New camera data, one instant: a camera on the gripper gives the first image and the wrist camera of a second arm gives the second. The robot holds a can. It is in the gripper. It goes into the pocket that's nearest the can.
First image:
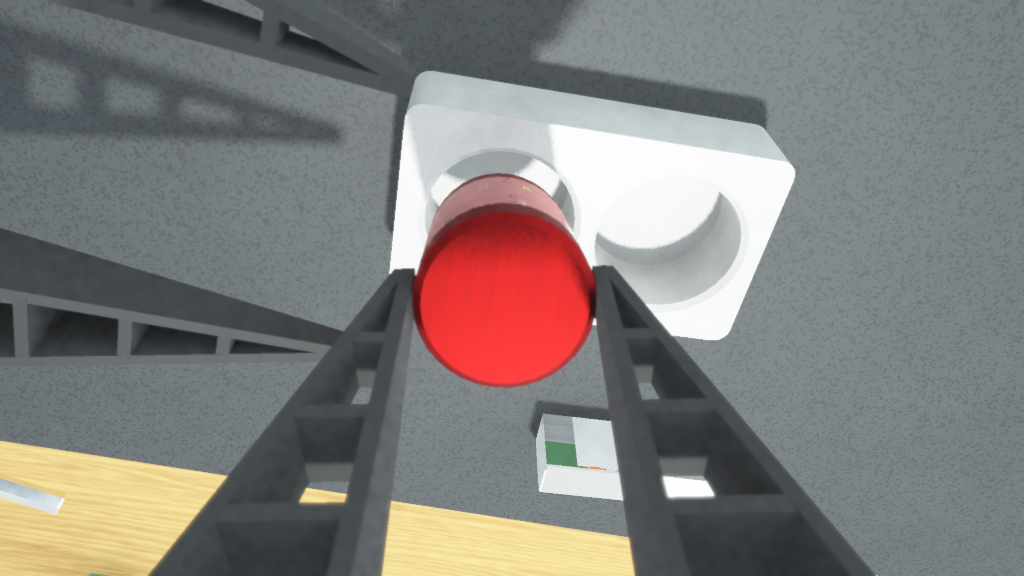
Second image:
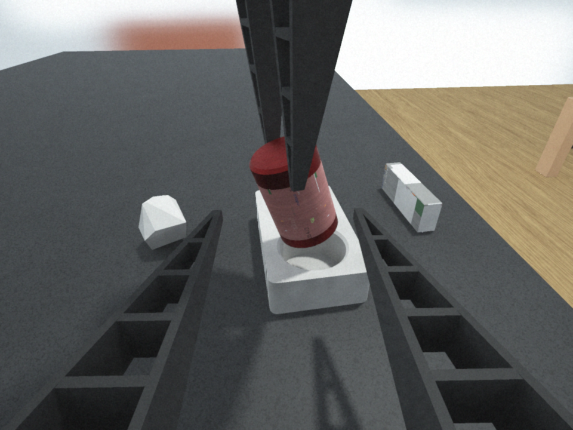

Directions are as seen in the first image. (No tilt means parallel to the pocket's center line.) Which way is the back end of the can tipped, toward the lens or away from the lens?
Toward the lens
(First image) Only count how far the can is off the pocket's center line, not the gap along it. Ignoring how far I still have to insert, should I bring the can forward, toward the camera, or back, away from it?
I should bring it back.
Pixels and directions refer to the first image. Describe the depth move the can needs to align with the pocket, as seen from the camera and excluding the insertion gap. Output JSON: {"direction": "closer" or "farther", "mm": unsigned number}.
{"direction": "farther", "mm": 3.3}
